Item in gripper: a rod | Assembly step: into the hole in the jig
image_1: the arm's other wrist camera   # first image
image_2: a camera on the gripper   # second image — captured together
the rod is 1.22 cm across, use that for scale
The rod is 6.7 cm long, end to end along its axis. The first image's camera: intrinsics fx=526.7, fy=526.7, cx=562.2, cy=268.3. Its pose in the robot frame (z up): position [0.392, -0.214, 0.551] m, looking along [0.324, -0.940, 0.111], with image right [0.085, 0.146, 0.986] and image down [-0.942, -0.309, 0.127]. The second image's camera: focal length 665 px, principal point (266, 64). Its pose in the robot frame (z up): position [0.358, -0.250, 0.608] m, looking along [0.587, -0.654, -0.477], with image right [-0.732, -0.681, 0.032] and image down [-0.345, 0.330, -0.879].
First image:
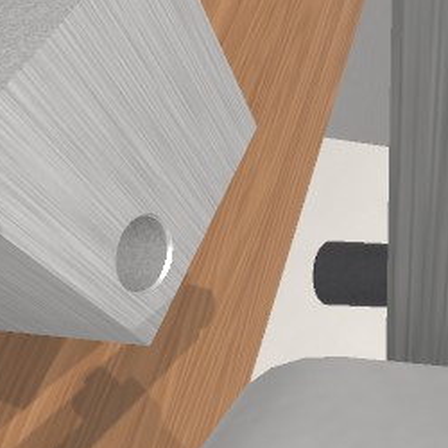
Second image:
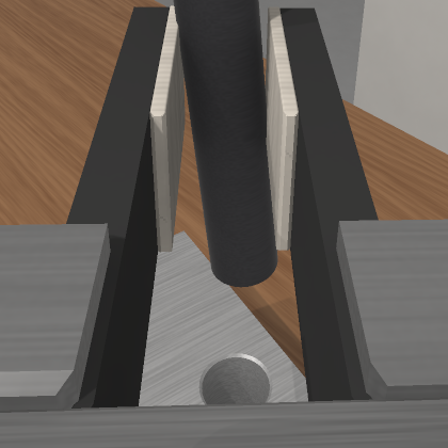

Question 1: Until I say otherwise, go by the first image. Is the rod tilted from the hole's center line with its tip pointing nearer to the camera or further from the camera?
further

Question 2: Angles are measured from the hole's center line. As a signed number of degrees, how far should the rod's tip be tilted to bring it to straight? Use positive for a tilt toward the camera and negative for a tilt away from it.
+3°

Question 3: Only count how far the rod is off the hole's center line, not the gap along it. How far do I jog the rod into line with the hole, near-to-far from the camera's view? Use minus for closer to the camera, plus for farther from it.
-3.6 mm

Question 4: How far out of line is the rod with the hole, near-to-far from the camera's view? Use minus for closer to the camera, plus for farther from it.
+3.6 mm

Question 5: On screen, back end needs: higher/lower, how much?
Lower, 4°

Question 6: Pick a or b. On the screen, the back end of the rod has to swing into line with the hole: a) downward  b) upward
a
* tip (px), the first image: (324, 272)
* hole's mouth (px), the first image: (146, 254)
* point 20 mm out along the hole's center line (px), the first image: (264, 268)
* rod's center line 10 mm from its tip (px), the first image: (378, 275)
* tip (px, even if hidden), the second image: (244, 263)
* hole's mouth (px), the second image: (235, 384)
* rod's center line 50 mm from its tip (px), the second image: (217, 15)
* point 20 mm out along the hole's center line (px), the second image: (237, 314)
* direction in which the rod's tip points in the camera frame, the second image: [0.06, 0.87, 0.49]
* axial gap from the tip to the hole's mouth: 2.92 cm
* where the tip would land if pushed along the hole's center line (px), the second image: (242, 369)
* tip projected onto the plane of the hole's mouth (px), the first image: (160, 252)
